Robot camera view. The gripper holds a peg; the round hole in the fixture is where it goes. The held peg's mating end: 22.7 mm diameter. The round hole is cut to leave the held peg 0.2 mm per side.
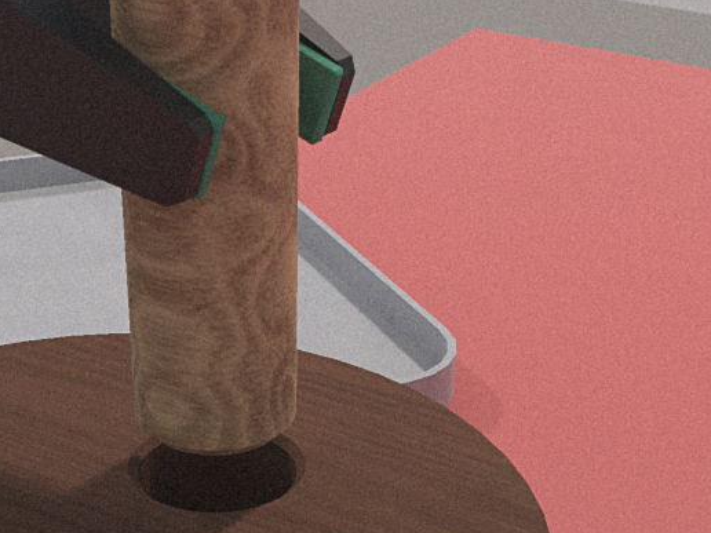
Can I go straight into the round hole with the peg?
Yes. It's lined up and straight, so guide it straight in.
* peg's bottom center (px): x=216, y=421
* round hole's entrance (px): x=217, y=464
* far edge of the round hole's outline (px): x=216, y=424
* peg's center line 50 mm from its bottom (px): x=207, y=72
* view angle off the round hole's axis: 58°
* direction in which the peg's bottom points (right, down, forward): [-0.04, 0.84, 0.54]
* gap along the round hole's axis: 7.1 mm
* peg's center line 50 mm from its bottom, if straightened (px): x=207, y=72
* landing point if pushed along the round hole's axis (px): x=217, y=464
